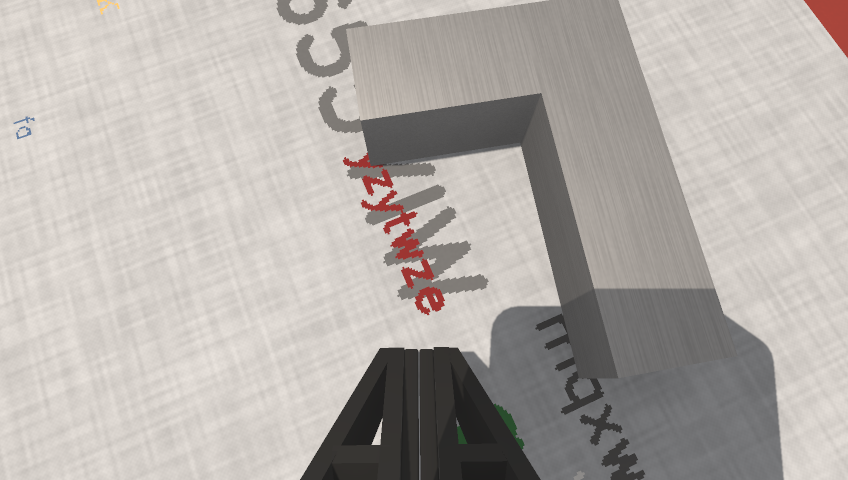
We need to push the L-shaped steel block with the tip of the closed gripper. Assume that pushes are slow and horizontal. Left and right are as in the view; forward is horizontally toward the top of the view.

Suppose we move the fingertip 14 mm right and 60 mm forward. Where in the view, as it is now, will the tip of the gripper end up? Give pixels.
(487, 75)

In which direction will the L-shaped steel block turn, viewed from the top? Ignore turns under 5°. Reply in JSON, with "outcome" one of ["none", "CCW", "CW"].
{"outcome": "CW"}
